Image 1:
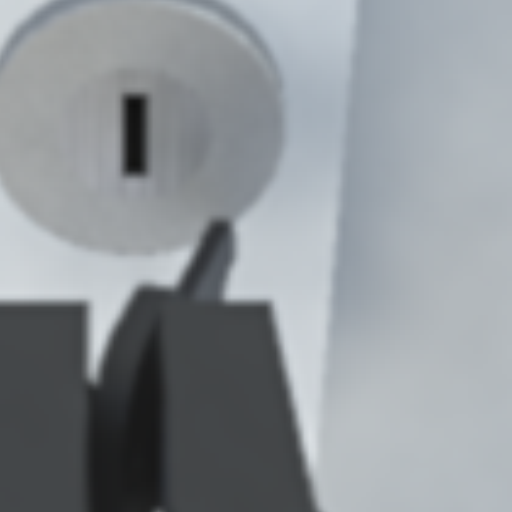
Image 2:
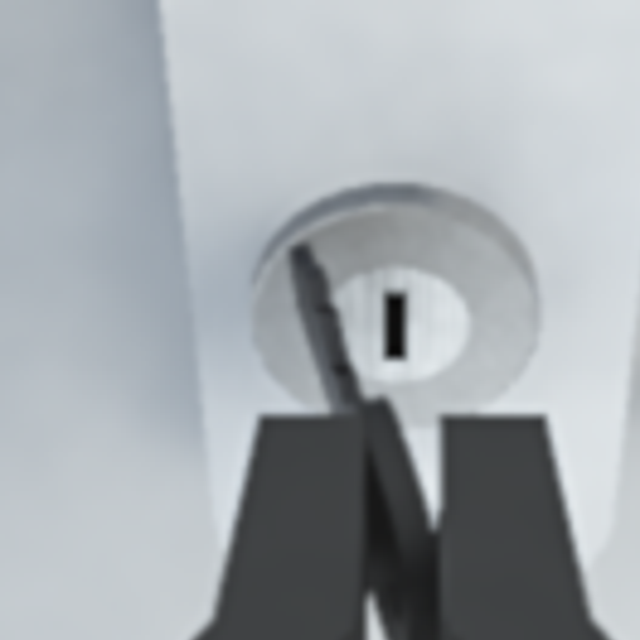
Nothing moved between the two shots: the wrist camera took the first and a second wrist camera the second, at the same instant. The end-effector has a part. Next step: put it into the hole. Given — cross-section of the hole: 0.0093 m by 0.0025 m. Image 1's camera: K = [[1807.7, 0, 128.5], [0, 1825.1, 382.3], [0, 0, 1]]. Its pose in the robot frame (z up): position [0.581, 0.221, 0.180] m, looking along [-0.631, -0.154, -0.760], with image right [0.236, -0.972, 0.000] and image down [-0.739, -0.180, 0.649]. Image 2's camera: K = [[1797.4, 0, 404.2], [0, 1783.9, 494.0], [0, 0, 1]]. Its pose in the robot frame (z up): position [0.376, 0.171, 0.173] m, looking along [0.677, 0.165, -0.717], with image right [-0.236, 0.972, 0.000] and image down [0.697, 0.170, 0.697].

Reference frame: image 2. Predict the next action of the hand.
Tilt the part's tail end 15.7° to the left and 9.0° toward the viewer, pivoting on its tip. Shift the part 9.7 mm to the right and 10.8 mm away from the viewer. Then push it straight in.
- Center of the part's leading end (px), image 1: (226, 246)
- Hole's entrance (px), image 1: (135, 135)
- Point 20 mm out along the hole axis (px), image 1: (135, 259)
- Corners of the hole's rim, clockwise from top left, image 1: (121, 93), (148, 93), (147, 175), (122, 175)
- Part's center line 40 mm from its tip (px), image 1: (119, 459)
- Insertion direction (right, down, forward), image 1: [0.00, -0.65, 0.76]
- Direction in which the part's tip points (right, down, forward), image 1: [0.26, -0.49, 0.83]
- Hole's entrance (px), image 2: (395, 326)
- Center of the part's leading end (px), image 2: (299, 253)
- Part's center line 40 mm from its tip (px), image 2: (409, 588)
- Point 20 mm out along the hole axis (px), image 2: (394, 460)
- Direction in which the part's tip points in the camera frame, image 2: [-0.26, -0.78, 0.57]
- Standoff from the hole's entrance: 2.8 mm
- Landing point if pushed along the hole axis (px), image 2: (300, 236)
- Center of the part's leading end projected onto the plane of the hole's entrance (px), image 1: (225, 230)
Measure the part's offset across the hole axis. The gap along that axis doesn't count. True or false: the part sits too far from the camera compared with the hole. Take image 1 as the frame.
True
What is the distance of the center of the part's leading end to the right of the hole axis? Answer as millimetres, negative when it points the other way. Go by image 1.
8.6
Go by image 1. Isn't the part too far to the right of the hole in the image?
Yes
